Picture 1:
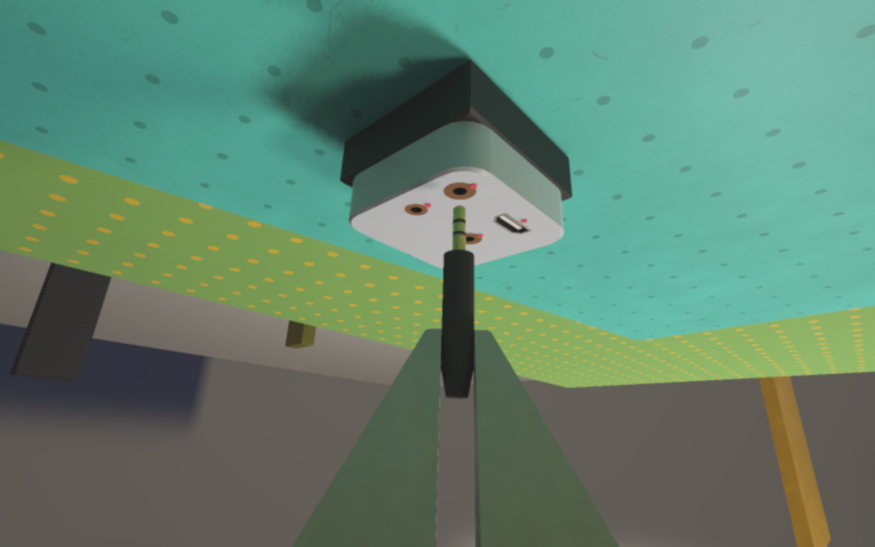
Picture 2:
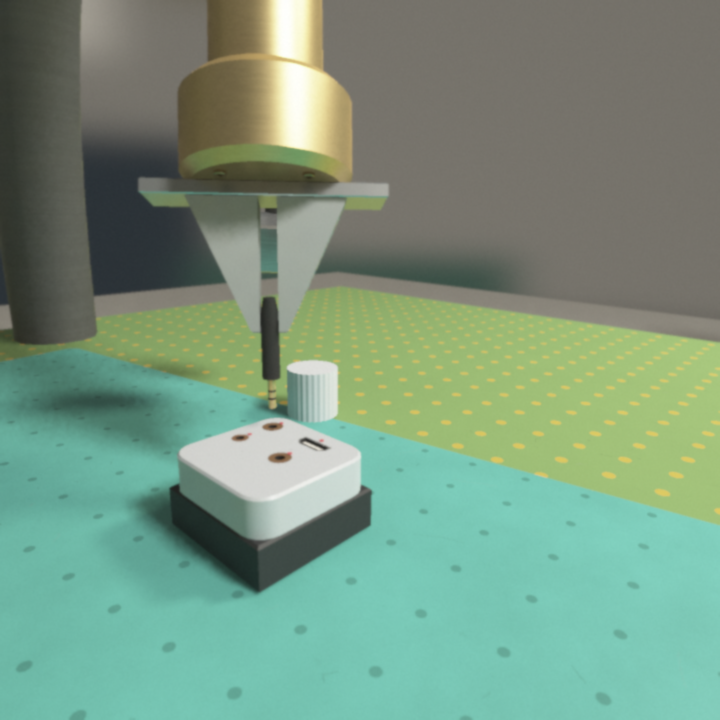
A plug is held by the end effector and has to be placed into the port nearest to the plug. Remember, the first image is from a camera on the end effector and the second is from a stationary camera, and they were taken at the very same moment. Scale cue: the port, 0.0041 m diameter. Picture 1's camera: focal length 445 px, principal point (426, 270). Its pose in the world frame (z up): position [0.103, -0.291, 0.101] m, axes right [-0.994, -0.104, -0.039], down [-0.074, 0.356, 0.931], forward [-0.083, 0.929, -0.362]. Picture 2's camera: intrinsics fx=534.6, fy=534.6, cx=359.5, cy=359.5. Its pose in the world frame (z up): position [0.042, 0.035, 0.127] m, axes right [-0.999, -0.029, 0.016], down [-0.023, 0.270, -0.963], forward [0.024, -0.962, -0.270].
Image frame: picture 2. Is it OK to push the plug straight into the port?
Not yet. Shift the plug 3.8 mm to the near side. Then push it straight in.
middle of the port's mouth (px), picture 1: (459, 191)
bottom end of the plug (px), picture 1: (459, 207)
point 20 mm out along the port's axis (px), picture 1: (458, 256)
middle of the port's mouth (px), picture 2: (272, 426)
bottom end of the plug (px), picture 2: (272, 407)
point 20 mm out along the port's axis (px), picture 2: (271, 383)
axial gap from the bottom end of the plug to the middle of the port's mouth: 7.4 mm
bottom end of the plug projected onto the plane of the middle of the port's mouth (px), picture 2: (272, 423)
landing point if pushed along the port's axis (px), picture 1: (459, 183)
